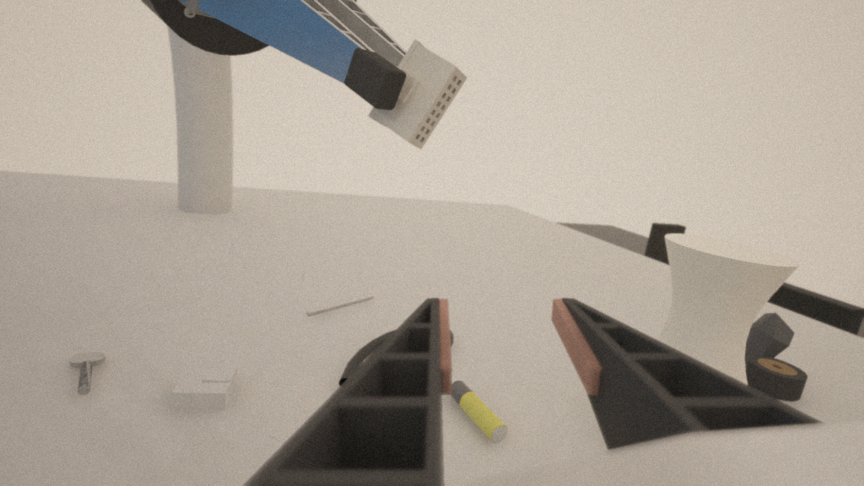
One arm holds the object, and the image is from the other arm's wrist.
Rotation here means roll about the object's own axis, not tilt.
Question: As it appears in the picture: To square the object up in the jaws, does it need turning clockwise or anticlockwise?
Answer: Anticlockwise
